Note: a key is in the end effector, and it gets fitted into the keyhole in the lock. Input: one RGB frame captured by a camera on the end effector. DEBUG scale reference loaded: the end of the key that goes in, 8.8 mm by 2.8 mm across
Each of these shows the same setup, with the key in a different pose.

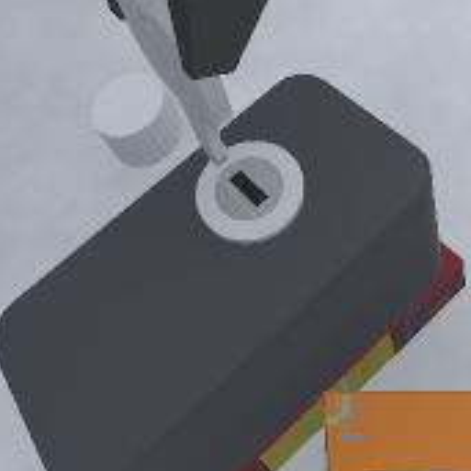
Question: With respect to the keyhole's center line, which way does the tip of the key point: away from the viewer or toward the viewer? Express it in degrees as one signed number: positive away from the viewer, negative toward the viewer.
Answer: -1
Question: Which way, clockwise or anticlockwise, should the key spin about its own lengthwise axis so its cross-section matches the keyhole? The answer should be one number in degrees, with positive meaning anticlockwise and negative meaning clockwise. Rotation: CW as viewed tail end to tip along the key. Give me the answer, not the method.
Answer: 2
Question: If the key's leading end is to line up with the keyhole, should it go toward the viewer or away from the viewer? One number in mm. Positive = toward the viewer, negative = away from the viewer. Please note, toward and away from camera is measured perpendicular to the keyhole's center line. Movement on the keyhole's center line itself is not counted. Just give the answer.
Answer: 7.9

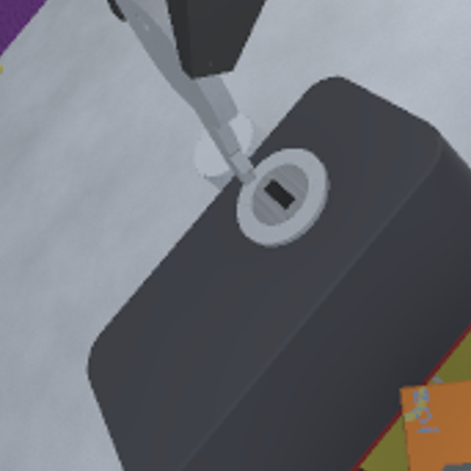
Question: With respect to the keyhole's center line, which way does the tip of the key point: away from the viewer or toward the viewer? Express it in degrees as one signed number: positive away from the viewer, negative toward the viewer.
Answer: 4
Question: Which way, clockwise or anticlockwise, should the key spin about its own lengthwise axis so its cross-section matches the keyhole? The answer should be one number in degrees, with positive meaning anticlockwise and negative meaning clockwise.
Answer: 0
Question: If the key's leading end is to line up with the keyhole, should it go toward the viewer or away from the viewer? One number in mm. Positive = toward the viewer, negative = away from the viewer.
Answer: -3.6

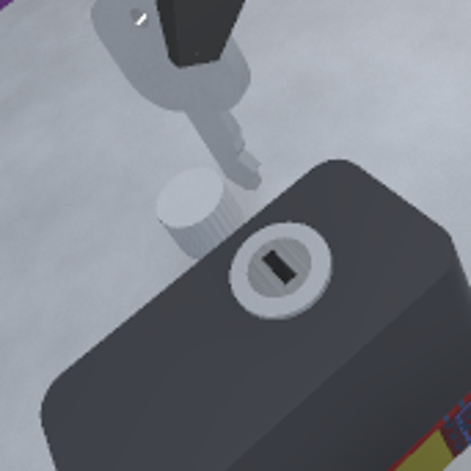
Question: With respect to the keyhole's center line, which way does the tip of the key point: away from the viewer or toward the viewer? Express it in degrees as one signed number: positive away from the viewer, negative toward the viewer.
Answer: -8
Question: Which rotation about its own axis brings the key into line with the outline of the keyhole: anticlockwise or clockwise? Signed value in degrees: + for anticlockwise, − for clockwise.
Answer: -29
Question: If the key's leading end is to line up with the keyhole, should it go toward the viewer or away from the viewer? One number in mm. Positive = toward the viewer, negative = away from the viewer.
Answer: 0.6

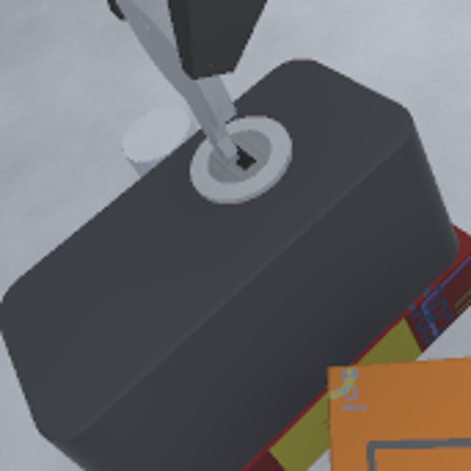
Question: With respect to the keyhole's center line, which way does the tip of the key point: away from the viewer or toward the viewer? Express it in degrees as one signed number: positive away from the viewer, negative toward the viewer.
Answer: 11
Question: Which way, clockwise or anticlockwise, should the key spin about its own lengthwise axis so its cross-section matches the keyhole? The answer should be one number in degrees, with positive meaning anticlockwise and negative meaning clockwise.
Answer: 3
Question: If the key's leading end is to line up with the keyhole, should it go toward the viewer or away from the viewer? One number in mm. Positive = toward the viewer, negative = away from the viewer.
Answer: -0.4

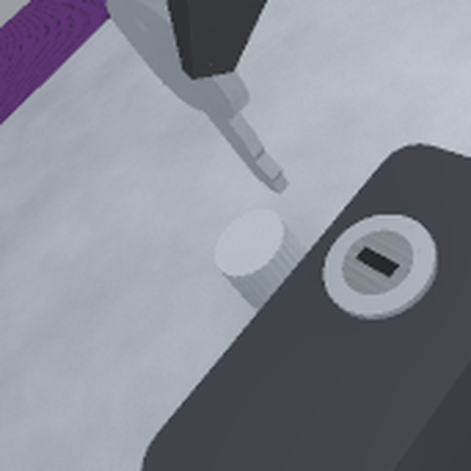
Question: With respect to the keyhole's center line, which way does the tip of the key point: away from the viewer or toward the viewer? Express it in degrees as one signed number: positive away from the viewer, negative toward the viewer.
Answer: -4
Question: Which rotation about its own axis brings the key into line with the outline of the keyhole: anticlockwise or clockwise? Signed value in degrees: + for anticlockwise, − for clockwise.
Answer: 0
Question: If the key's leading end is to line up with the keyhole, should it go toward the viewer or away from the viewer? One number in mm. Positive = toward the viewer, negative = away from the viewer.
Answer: 6.8

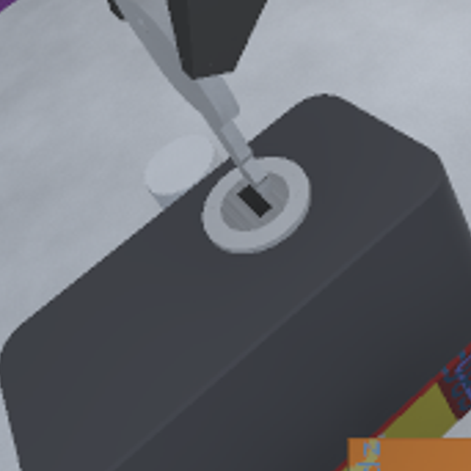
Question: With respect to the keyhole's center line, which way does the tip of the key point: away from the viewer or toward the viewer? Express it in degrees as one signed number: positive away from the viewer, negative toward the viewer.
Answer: -5
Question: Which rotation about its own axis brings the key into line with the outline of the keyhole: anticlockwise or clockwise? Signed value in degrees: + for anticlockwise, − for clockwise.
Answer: 0
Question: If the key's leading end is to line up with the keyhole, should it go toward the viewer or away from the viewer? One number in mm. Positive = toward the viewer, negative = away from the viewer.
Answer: -1.1
